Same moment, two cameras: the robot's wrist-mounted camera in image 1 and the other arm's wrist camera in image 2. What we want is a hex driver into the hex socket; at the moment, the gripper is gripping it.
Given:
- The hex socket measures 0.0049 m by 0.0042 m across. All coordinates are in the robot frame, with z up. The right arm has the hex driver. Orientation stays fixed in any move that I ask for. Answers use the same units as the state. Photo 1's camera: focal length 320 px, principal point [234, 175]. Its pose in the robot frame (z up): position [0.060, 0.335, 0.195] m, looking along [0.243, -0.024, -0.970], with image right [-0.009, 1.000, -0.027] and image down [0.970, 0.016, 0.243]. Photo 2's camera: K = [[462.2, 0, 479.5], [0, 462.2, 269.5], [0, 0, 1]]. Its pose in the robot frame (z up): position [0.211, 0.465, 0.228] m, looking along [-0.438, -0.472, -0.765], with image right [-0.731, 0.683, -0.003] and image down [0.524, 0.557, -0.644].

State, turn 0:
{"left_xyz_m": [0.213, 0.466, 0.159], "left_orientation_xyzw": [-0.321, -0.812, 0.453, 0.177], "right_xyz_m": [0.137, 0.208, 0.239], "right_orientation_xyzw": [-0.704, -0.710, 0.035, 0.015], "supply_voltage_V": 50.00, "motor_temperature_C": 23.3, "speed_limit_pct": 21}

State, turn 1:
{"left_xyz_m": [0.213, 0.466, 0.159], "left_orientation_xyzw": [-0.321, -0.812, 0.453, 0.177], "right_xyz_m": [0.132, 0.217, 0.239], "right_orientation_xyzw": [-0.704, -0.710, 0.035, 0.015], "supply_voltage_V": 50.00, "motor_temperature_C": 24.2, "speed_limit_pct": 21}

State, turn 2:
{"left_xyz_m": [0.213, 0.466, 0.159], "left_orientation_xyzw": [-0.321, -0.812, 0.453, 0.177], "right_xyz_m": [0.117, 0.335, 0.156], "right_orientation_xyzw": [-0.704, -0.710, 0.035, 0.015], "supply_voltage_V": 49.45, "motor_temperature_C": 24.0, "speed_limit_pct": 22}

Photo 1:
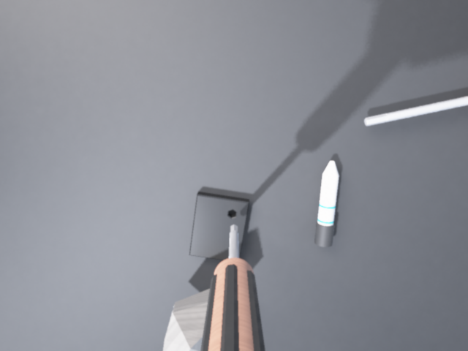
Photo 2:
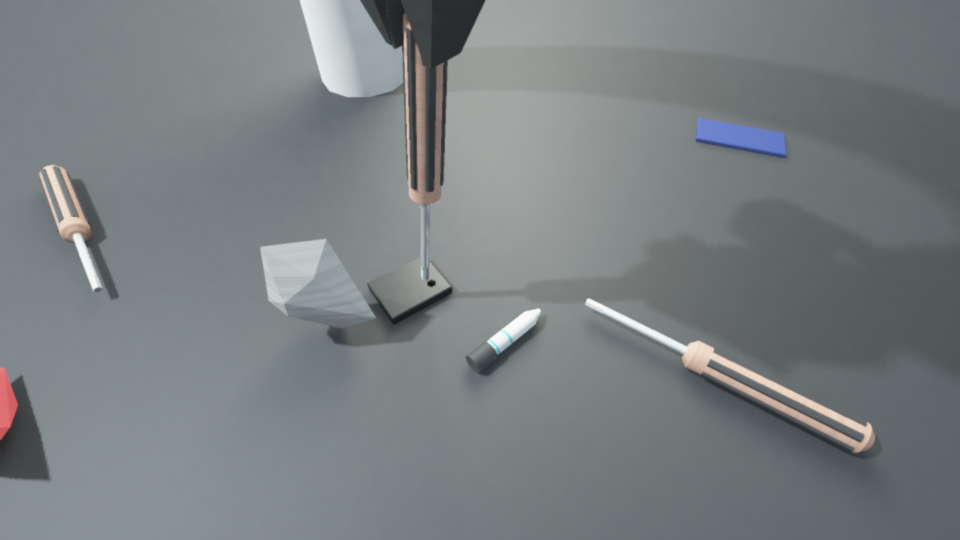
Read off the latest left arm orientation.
[-0.321, -0.812, 0.453, 0.177]
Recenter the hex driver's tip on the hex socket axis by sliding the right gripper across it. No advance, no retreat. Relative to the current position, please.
[-0.004, -0.001, 0.000]
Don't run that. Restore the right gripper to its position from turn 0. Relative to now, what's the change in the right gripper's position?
[0.020, -0.127, 0.083]
